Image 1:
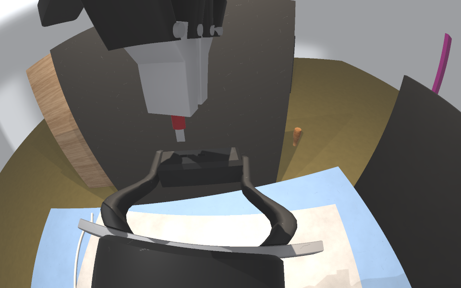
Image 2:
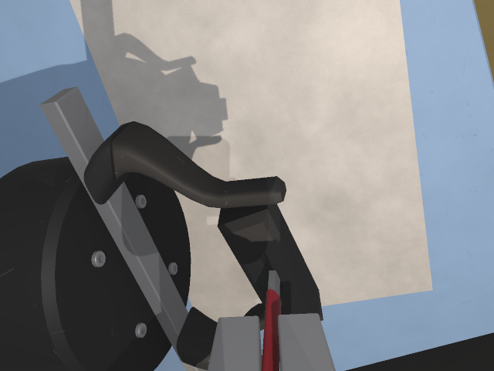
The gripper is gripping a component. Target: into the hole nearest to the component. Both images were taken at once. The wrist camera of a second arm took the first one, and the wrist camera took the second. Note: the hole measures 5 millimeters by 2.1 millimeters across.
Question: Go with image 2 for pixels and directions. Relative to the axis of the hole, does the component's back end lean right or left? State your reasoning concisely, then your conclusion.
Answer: Tip at [274, 275]
20 mm back along its center line: [272, 336]
If it were straight, that would be at [276, 334]
The difference has a component of 4.1 px left
At about 4.33 px/mm, that's 4.1 / 4.33 = 0.9 mm
Its back end leans asin(0.9 / 20) = 3° that way, so its tip points right
Final answer: Left
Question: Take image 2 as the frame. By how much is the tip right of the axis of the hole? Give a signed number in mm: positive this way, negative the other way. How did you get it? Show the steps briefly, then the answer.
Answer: Tip at [274, 275], hole at [264, 259]
Gap along the axis ≈ 8.2 mm
Pushed straight in, it lands at [274, 255]
Its miss has a component of 9.7 px right
Scale that way ≈ 3.45 px/mm
Offset = 9.7 / 3.45 = 2.8 mm
Final answer: 2.8
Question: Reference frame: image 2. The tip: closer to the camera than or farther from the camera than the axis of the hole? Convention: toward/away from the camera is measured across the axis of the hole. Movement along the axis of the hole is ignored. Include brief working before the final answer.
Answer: Image 2: tip at [274, 275], hole at [264, 259]
Image 1: tip at [181, 140], hole at [183, 155]
Let g be the gap along the axis, d the offset away from image 2's camera, and s the offset to the right in image 2
s ≈ 2.8 mm
In image 2 it looks 4.1 mm out along the axis: 0.64 g + 0.77 d - 0.01 s = 4.1
In image 1 it looks 8.3 mm out along the axis: 0.76 g - 0.34 d + 0.55 s = 8.3
Solving: g = 8.2 mm, d = -1.5 mm
Final answer: Closer
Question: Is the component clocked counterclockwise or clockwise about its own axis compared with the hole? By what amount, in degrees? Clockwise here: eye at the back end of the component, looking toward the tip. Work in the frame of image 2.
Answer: Clockwise, 2°
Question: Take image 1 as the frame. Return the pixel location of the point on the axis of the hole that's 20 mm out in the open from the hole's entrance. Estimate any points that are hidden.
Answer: [178, 124]
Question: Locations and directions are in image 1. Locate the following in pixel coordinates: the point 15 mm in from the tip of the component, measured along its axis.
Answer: [177, 116]
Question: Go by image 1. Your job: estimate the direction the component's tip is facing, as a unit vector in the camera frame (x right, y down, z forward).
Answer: [-0.07, 0.76, 0.65]
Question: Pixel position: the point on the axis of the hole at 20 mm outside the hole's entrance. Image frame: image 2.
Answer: [264, 312]
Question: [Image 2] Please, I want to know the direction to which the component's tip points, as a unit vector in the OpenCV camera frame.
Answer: [0.08, -0.52, 0.85]
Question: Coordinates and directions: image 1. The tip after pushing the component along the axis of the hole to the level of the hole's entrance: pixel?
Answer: [183, 152]
